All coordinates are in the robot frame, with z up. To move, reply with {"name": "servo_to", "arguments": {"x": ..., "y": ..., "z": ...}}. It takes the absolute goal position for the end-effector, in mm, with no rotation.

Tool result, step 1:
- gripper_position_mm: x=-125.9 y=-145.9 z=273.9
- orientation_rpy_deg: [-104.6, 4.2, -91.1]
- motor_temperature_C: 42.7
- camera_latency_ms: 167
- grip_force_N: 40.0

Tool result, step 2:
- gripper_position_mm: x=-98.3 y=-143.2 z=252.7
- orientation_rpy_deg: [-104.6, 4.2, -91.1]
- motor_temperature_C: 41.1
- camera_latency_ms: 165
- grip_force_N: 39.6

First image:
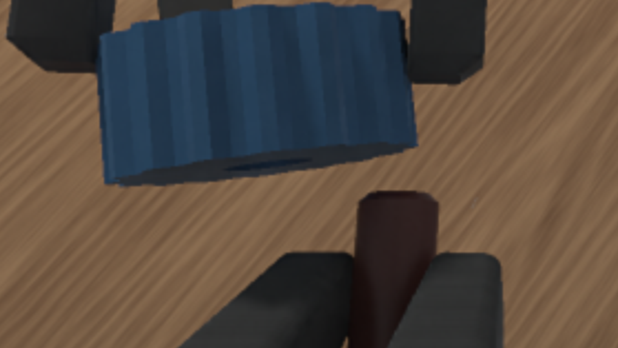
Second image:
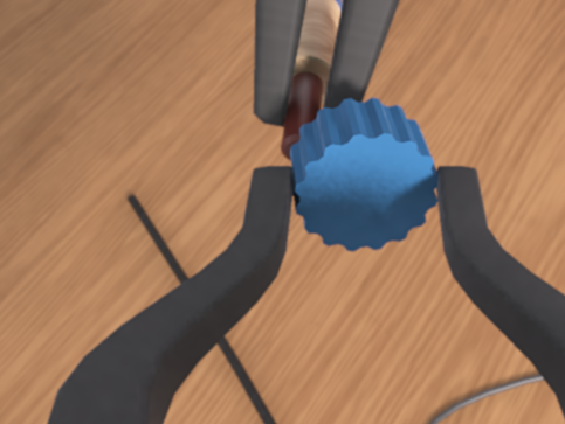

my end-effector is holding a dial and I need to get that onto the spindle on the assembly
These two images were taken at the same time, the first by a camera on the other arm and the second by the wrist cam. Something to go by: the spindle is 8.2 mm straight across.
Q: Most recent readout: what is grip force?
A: 39.6 N
